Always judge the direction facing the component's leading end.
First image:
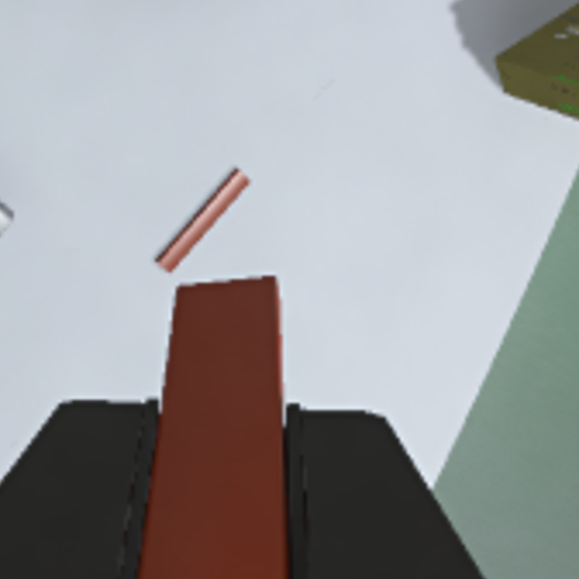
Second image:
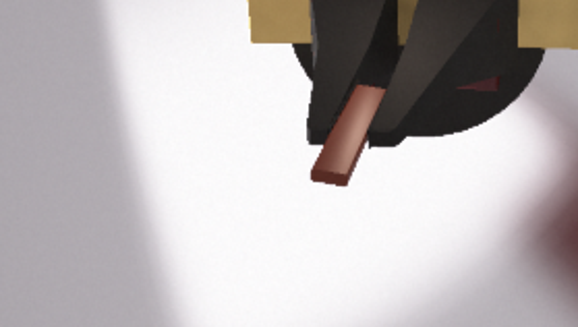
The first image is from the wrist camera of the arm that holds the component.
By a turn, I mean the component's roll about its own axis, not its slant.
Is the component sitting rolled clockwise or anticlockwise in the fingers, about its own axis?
clockwise

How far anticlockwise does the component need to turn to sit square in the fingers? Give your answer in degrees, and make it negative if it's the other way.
+9

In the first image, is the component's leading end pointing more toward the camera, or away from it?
away
